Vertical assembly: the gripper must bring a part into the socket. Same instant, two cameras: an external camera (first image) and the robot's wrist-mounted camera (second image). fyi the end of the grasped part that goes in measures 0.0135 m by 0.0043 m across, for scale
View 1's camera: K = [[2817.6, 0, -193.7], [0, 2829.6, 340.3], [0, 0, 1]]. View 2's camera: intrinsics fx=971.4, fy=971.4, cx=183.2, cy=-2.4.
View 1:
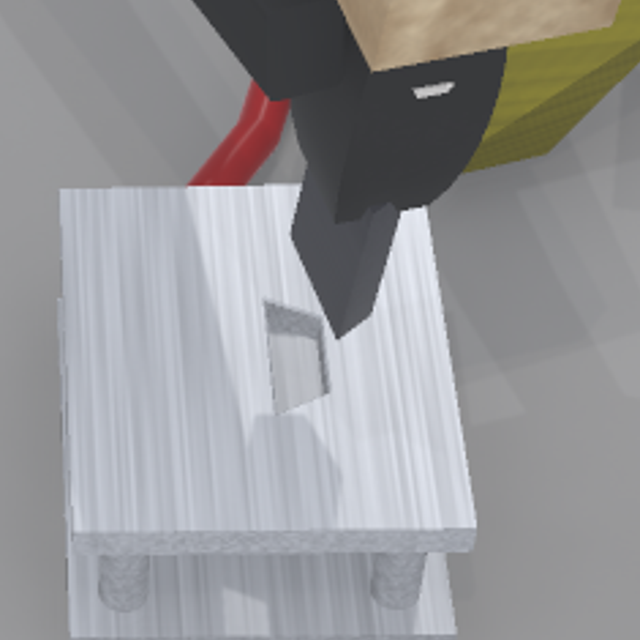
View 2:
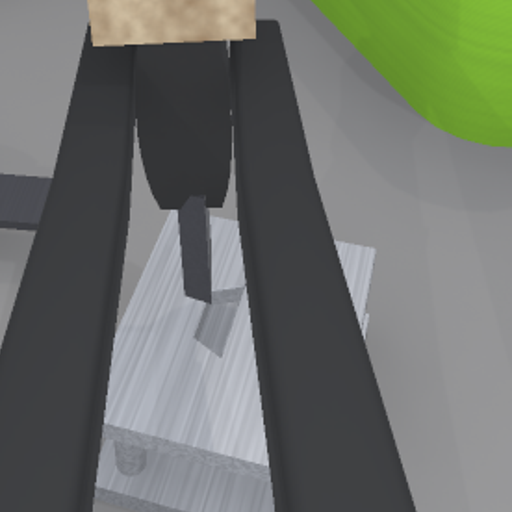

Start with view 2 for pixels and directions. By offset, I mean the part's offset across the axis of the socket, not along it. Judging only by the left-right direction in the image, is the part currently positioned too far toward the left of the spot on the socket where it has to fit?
Yes
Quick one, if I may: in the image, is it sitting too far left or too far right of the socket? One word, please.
left
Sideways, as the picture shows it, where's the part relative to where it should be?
Too far left
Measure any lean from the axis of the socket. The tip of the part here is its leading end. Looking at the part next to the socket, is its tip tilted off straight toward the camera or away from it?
Its tip is tilted off toward the camera.
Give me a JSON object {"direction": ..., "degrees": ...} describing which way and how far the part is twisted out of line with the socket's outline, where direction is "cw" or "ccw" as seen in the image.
{"direction": "ccw", "degrees": 16}
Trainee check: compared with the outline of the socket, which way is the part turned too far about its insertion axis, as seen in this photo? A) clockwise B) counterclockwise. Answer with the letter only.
B
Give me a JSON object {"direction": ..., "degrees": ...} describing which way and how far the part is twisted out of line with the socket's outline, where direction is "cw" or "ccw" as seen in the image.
{"direction": "ccw", "degrees": 16}
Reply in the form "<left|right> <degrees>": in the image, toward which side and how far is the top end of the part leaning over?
left 2
